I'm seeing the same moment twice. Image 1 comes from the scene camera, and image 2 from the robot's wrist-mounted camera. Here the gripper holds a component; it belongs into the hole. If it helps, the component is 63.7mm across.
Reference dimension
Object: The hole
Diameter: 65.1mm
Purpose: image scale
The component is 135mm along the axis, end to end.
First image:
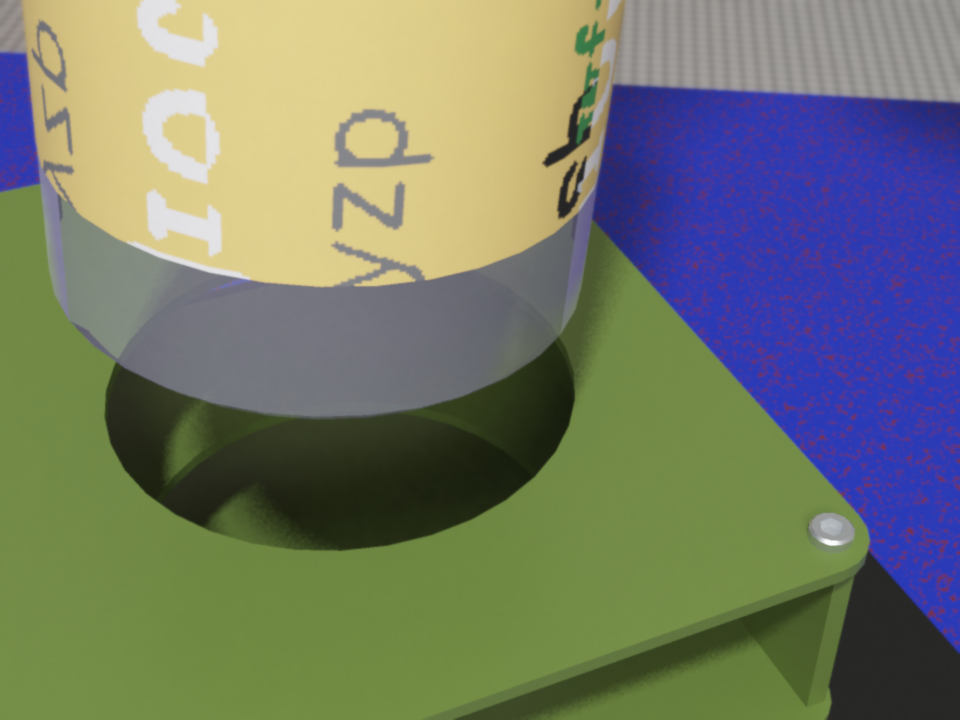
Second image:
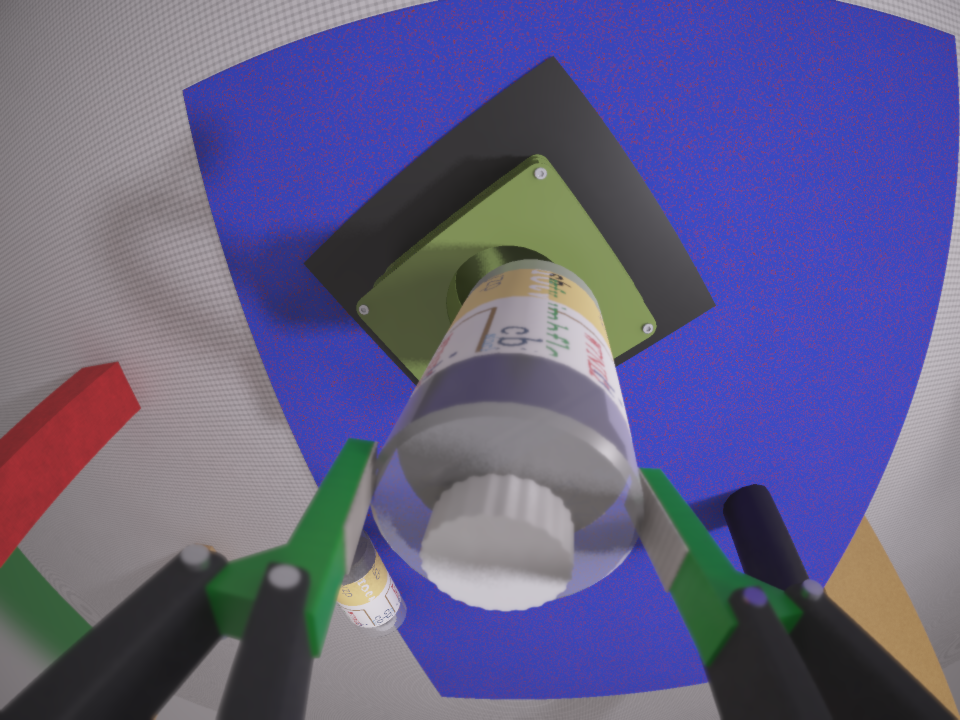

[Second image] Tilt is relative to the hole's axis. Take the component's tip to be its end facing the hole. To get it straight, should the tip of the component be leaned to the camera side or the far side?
Lean it 4° to the camera side.
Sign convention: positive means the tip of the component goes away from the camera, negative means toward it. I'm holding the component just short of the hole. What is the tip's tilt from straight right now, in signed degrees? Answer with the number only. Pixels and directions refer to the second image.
4
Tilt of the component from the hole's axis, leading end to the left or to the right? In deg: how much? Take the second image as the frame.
right, 3°
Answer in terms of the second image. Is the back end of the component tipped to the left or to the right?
left
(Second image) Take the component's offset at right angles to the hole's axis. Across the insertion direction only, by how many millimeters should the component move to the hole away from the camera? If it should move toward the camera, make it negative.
+2.6 mm
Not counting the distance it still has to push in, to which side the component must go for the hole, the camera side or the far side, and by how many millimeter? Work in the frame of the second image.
To the far side, 2.6 mm.
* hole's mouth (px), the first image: x=342, y=381
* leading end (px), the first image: x=320, y=264
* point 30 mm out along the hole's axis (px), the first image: x=330, y=200
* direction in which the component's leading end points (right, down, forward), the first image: [-0.09, 0.80, 0.59]
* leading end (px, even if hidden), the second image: x=531, y=327
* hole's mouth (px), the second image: x=509, y=307
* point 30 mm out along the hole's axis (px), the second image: x=506, y=332
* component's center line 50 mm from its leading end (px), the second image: x=524, y=378
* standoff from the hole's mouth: 28.2 mm
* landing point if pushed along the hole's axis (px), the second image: x=531, y=303
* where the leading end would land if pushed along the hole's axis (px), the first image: x=332, y=436
